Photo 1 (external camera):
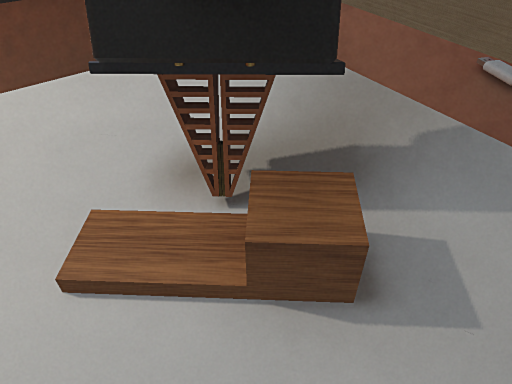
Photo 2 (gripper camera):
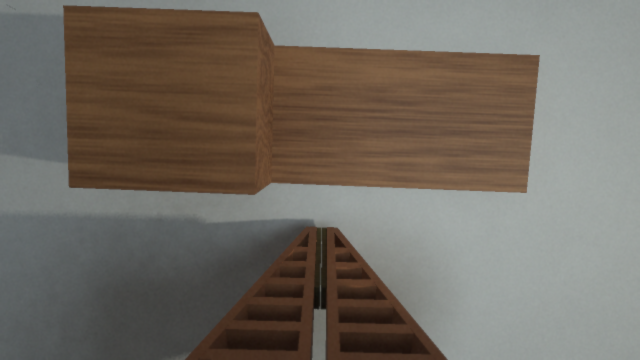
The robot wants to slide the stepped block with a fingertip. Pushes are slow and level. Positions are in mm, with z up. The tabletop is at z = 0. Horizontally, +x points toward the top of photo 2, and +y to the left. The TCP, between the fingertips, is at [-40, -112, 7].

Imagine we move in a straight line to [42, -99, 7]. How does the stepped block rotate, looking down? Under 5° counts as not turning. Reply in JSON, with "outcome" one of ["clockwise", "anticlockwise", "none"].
{"outcome": "anticlockwise"}

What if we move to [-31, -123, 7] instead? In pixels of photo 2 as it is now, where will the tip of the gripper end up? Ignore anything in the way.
[350, 214]
